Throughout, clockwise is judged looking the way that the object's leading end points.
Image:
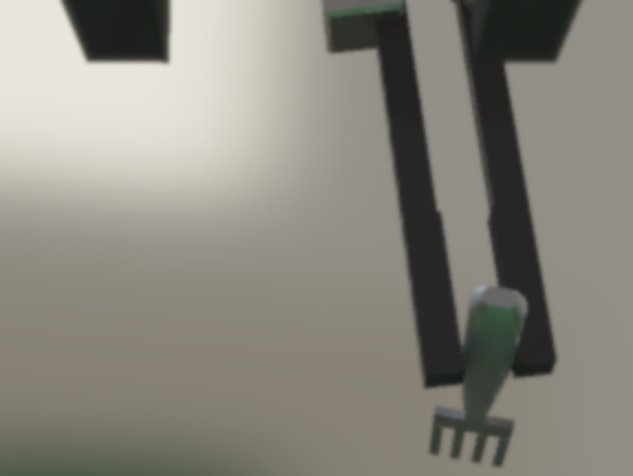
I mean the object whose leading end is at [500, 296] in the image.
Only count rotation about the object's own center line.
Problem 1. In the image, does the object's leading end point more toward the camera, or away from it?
toward

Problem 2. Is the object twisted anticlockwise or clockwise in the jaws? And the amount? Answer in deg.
17.7 deg anticlockwise
